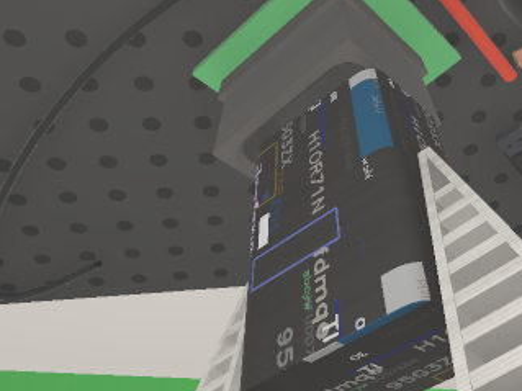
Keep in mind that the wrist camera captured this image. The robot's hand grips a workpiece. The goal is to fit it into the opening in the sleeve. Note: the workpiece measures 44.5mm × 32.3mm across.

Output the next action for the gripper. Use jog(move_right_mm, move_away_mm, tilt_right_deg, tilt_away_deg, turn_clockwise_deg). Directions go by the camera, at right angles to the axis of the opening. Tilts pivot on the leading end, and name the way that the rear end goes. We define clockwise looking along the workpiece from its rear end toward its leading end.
jog(-5.3, 4.0, 0, -5, -1)

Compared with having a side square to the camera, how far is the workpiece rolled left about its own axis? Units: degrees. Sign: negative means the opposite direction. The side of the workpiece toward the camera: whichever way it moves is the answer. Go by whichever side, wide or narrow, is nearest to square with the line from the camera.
35
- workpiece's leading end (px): (347, 137)
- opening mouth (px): (329, 139)
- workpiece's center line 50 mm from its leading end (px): (373, 329)
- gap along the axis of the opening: 4.5 mm
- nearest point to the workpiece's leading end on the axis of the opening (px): (330, 149)
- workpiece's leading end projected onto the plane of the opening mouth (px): (346, 126)
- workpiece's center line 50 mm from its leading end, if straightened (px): (372, 318)
